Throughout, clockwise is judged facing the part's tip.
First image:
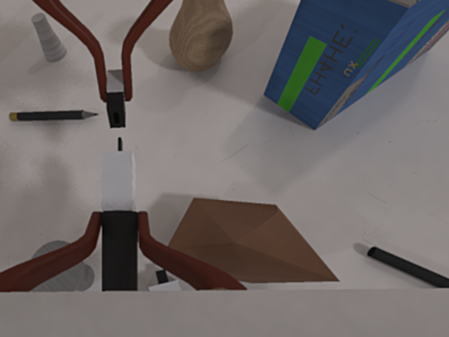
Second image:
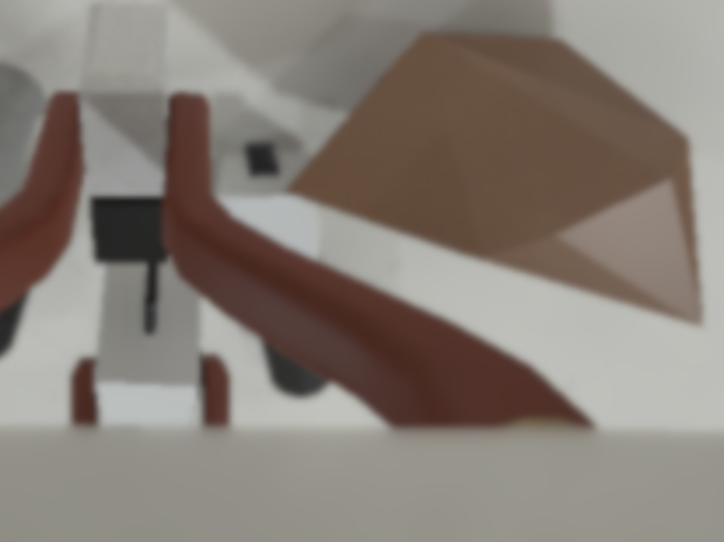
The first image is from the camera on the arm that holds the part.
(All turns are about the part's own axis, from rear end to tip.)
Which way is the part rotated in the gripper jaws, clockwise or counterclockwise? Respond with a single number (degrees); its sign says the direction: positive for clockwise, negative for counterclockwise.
4
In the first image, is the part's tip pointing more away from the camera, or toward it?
away
